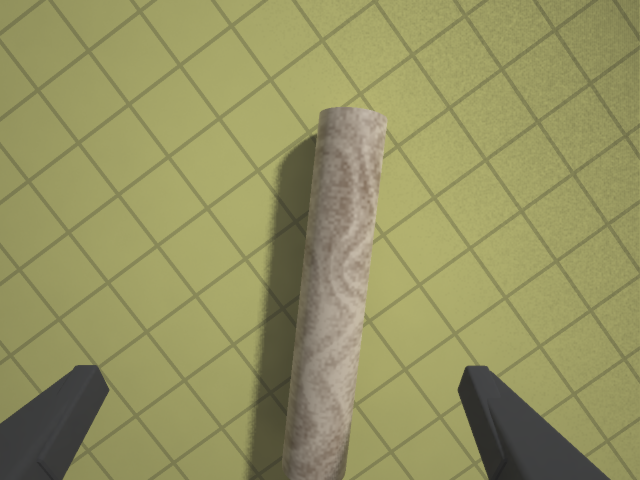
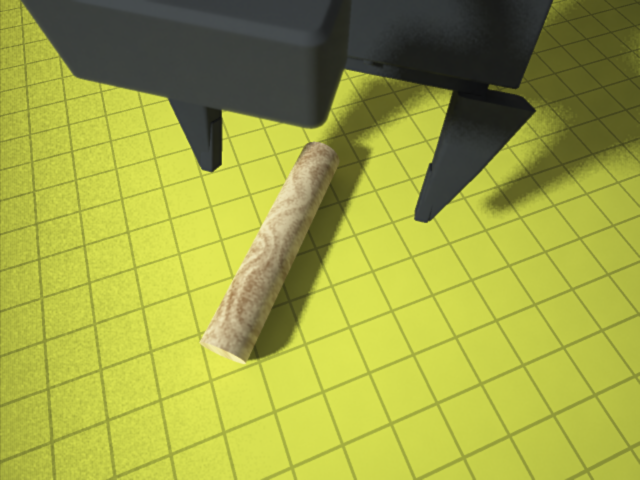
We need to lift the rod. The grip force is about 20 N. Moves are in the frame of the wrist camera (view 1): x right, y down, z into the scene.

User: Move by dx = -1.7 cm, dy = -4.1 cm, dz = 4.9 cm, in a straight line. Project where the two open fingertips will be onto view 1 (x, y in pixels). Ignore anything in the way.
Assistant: (131, 241) and (379, 242)

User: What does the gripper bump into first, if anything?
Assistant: The table
